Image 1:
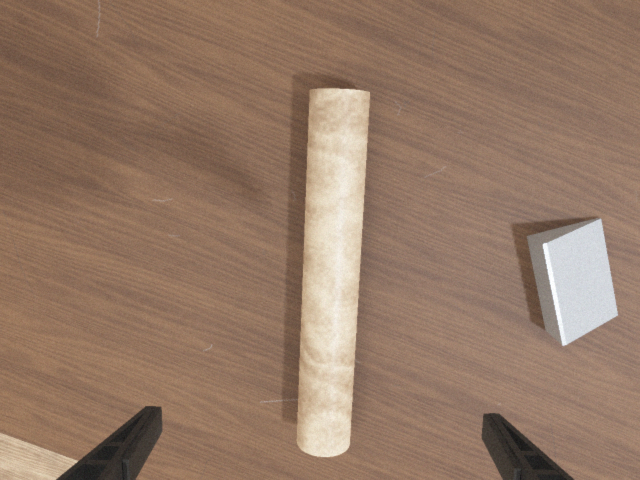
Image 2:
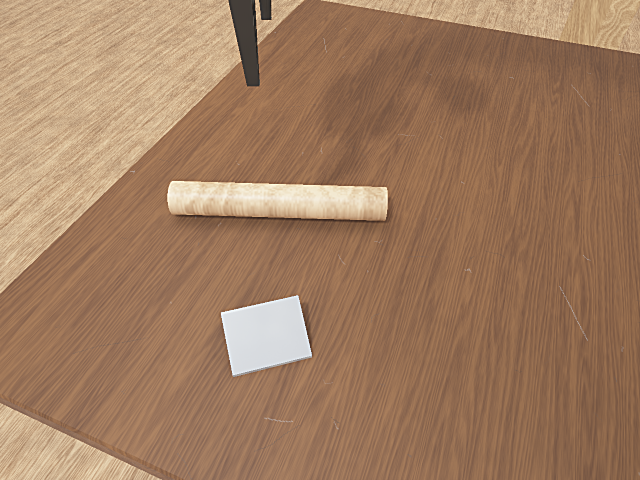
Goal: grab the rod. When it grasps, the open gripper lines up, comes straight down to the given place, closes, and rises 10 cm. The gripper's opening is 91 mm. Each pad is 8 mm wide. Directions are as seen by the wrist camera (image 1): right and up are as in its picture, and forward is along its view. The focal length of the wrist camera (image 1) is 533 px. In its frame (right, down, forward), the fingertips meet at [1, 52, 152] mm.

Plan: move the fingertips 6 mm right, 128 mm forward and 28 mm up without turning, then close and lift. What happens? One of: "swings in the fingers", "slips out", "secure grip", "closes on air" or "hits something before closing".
slips out
